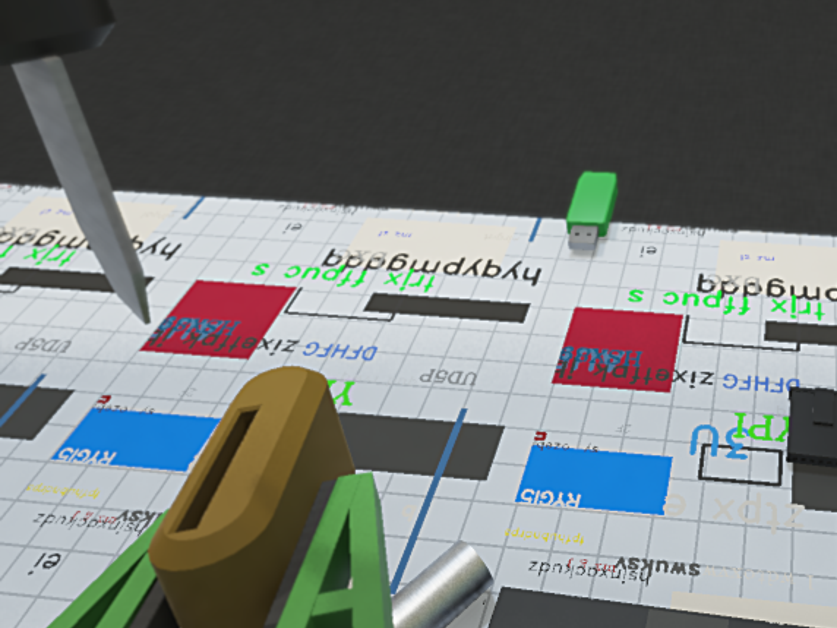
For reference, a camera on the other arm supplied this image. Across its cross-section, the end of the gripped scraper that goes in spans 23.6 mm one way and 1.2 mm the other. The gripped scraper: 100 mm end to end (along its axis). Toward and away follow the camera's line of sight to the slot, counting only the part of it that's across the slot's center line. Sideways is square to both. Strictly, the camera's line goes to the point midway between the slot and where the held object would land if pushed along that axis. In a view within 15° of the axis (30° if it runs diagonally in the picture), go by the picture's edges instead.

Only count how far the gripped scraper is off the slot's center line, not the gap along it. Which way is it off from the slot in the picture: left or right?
Left
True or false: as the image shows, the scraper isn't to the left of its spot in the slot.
False
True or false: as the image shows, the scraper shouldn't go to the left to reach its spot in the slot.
True
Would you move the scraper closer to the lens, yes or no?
No
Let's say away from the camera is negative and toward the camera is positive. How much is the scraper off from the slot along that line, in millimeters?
+4 mm
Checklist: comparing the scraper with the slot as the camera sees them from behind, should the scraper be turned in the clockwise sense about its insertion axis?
Yes
